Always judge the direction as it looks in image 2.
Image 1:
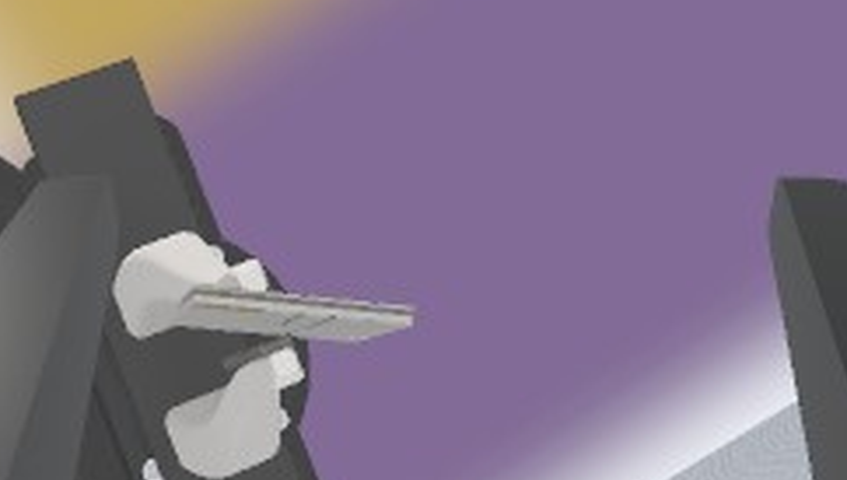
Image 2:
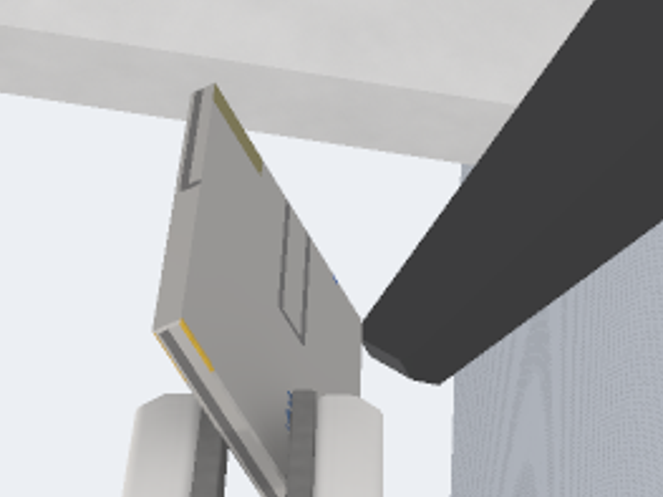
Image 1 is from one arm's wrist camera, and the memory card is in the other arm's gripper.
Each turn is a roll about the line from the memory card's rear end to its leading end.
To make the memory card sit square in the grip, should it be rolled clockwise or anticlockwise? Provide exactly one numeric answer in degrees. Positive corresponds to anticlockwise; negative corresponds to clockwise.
-27

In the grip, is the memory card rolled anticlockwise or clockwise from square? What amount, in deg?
27 degrees anticlockwise
